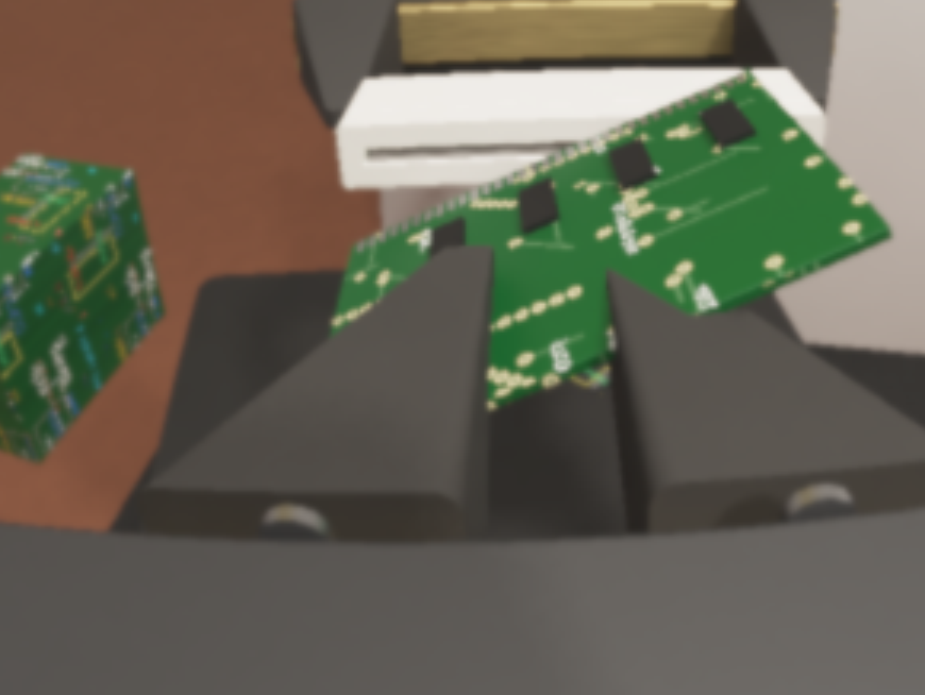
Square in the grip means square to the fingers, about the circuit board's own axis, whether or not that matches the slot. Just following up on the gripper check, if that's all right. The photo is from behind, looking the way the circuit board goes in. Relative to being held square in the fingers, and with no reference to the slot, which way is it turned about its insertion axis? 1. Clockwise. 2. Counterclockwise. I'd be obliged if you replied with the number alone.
2

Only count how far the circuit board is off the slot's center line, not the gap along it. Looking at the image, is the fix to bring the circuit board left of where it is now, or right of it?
The fix is to bring it right.

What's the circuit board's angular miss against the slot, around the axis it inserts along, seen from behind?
22.8 degrees counterclockwise

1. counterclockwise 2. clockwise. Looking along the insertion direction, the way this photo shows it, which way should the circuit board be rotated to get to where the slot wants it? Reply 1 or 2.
2

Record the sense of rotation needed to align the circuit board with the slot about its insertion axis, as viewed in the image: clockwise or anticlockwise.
clockwise

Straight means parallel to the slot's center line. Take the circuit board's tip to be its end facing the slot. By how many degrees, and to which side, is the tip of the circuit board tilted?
3.1° to the left

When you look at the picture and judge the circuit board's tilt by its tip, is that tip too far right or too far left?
The tip is too far left.
